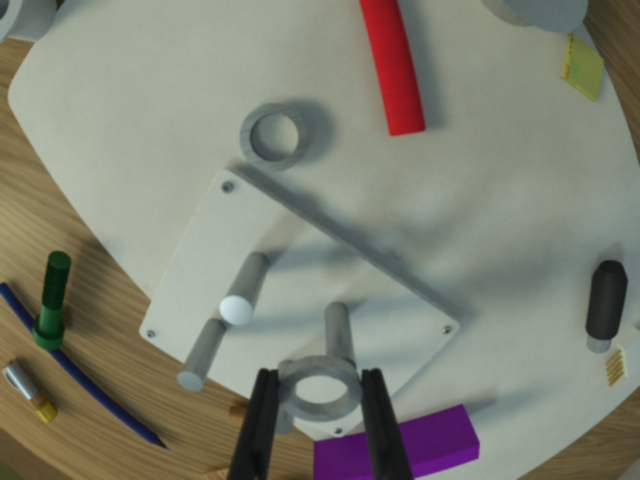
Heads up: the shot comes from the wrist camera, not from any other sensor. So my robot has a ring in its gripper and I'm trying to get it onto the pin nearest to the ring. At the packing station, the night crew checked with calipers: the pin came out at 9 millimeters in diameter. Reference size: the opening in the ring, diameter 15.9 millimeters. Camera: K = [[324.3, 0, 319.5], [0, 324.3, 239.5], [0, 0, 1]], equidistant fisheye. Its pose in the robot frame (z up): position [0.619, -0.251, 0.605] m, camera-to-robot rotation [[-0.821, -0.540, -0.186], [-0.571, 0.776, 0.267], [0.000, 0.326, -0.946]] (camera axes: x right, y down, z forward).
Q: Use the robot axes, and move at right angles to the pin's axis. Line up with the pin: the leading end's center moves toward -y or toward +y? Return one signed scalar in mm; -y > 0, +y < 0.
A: 4.7
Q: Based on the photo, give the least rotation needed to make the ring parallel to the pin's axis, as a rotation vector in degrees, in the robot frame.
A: [0, 0, 0]
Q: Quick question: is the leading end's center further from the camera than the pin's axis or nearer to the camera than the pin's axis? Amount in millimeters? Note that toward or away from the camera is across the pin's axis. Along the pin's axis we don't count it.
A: further, 1.1 mm
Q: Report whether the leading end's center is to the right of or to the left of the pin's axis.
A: left
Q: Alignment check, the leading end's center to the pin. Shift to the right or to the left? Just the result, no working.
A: right
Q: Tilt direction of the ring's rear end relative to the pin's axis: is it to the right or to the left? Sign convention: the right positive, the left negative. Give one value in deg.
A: 0
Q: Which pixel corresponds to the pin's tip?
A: (341, 368)
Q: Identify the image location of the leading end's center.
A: (319, 384)
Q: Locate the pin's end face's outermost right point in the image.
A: (356, 368)
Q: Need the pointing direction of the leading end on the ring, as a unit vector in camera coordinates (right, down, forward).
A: [0.00, -0.33, 0.95]
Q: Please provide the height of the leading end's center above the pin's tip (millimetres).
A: 5.2 mm
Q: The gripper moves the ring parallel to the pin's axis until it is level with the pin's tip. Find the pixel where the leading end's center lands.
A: (319, 372)
